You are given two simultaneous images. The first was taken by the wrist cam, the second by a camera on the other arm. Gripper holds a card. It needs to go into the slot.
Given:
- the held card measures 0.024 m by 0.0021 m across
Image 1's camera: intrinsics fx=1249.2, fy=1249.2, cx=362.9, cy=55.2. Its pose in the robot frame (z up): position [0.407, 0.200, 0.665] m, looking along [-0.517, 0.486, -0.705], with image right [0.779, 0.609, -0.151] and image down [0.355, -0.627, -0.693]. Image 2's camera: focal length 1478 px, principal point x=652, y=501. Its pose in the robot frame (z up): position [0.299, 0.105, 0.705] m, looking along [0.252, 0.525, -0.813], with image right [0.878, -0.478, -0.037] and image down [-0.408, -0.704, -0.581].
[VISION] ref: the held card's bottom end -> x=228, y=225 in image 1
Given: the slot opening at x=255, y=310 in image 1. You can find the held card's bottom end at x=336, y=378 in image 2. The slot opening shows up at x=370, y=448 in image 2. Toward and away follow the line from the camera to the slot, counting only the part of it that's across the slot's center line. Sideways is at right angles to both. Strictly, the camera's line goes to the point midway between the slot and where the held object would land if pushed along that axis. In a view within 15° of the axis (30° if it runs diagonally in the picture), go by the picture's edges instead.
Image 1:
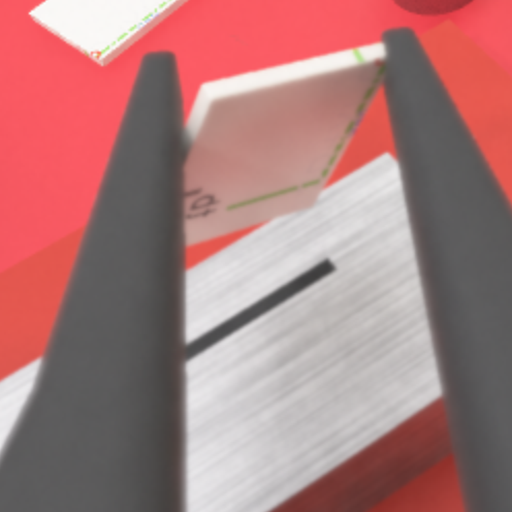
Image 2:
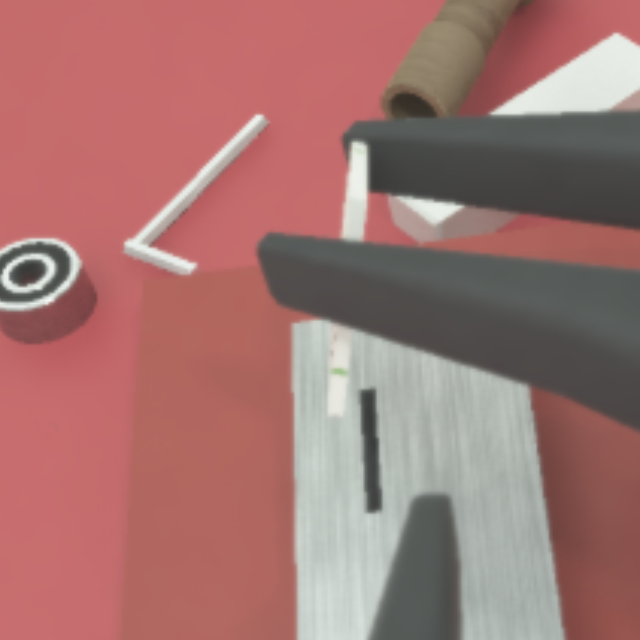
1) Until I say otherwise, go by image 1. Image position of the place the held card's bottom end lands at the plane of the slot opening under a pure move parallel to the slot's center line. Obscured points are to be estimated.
x=255, y=296
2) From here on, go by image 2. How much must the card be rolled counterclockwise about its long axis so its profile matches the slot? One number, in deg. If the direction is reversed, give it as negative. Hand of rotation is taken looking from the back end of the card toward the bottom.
1
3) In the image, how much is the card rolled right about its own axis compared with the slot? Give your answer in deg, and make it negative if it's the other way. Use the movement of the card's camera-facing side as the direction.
-1
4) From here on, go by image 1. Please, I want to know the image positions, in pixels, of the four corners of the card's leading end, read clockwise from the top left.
x=138, y=245, x=305, y=194, x=312, y=207, x=145, y=259
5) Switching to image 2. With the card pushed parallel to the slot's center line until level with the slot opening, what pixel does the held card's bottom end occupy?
x=358, y=445
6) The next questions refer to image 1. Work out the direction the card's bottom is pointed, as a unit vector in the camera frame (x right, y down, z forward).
[-0.33, 0.63, 0.71]
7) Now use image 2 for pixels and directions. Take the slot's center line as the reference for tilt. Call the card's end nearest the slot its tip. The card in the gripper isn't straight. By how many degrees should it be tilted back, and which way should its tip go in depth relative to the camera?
19°, tip away from the camera
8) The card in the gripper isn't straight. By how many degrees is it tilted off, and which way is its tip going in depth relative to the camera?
19°, tip toward the camera
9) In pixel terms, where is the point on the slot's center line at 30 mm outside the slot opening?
x=328, y=316
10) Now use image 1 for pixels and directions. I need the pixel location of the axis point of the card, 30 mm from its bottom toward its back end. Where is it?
x=300, y=79
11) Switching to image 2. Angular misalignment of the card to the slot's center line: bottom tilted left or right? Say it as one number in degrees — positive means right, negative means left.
-21
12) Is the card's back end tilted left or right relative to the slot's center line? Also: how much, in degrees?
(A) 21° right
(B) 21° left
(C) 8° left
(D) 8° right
A
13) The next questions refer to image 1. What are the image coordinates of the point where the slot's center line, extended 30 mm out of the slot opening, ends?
x=200, y=169
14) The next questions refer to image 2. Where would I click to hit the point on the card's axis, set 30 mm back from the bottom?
x=357, y=181
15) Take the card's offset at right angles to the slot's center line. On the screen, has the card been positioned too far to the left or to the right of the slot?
It has been positioned too far to the left.
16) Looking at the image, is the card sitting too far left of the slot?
Yes
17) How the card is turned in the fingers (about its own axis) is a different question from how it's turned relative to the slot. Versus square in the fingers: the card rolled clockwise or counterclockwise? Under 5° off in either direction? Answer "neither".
Counterclockwise
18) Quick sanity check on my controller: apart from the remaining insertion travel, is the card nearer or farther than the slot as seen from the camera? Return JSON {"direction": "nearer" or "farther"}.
{"direction": "farther"}
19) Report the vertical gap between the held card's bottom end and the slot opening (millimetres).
16.0 mm
